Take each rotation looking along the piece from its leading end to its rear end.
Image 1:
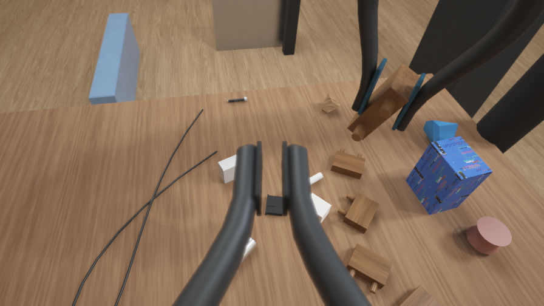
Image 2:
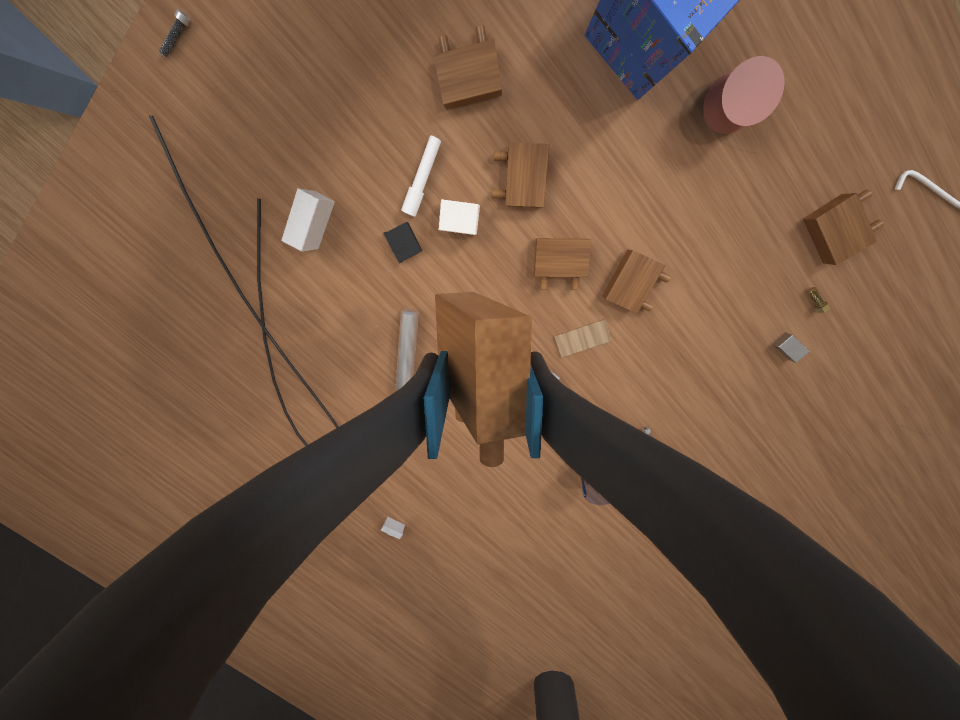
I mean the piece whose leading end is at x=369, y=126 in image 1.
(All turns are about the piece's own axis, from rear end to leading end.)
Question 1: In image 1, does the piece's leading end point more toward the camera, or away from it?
Toward
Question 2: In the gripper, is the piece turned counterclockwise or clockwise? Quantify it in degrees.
Clockwise, 18°
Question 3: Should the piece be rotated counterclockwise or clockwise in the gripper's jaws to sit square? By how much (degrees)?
Counterclockwise, 18°
